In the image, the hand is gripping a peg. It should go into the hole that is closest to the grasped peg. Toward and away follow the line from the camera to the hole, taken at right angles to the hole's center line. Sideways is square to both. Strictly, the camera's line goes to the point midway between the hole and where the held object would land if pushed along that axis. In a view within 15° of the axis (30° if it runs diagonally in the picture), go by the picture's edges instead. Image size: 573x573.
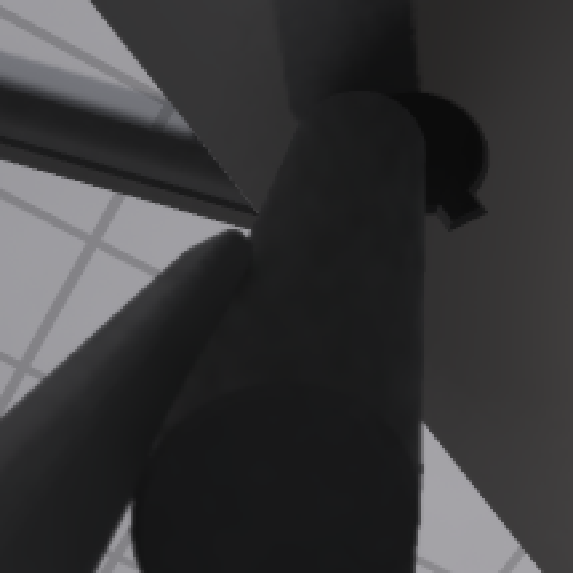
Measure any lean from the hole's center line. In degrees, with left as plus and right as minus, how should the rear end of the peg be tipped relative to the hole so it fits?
+4°
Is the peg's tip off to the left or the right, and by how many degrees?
The left, 4°
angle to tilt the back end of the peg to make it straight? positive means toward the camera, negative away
-20°
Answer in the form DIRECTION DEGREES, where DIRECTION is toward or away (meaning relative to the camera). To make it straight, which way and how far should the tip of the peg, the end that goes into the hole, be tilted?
toward 20
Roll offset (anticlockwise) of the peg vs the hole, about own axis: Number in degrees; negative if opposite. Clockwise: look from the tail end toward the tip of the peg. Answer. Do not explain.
0
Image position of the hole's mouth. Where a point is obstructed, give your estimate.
(418, 153)
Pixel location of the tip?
(359, 153)
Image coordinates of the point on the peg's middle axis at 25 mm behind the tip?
(347, 206)
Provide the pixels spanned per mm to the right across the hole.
8.2
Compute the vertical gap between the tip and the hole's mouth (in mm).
3.7 mm
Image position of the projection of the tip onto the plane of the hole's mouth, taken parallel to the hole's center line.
(366, 139)
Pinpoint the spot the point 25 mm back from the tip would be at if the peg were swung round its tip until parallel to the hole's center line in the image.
(297, 272)
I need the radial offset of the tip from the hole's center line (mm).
6.5 mm
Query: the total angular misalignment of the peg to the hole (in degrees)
21°
